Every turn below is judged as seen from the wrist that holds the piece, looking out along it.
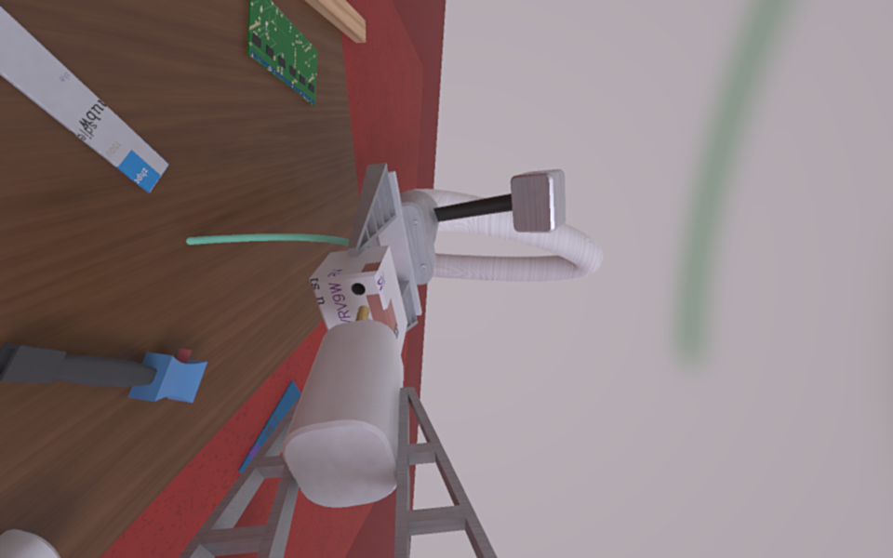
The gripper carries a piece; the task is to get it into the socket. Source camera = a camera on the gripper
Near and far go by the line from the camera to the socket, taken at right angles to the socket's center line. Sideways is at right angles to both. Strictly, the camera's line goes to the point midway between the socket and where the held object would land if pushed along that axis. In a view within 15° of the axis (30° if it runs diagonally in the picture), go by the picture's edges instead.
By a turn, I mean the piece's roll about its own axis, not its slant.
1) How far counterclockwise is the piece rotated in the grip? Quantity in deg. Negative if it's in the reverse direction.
+6
